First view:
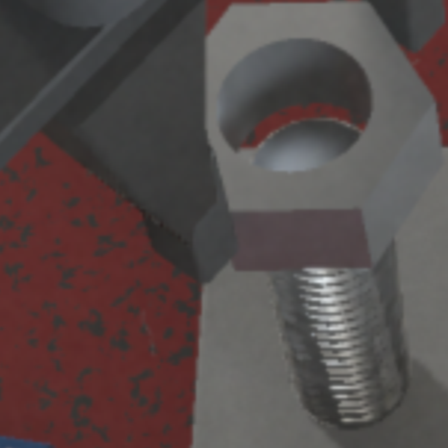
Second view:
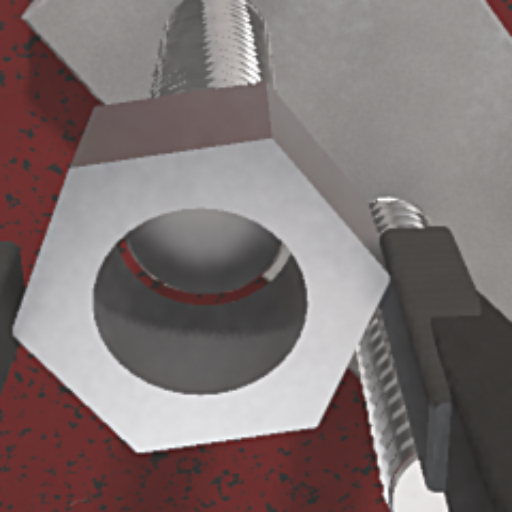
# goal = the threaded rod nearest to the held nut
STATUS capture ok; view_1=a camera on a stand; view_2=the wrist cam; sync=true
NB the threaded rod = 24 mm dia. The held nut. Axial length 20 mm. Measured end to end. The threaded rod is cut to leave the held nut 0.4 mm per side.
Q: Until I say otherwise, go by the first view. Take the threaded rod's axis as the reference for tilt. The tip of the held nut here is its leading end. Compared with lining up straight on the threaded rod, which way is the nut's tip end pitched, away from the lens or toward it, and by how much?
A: Toward the lens, 2°
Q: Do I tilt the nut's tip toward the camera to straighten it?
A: No.
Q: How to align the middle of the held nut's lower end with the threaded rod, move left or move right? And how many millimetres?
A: right, 1 mm
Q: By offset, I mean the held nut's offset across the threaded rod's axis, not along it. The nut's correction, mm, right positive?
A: 1 mm
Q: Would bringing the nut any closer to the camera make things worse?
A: No
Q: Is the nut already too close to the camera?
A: No
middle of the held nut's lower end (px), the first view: (309, 167)
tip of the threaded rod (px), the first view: (315, 176)
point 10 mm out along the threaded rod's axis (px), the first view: (310, 147)
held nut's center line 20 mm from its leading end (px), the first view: (294, 105)
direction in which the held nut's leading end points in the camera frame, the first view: [0.03, 0.53, 0.85]
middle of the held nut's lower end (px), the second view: (205, 225)
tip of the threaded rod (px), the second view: (206, 226)
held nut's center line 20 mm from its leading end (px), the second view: (200, 303)
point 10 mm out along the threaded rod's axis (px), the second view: (204, 264)
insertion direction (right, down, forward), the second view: [-0.04, -0.39, 0.92]
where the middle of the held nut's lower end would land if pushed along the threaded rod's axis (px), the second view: (205, 219)
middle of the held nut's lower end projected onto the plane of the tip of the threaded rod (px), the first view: (310, 172)
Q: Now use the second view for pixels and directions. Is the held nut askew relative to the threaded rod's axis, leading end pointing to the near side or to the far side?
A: far side
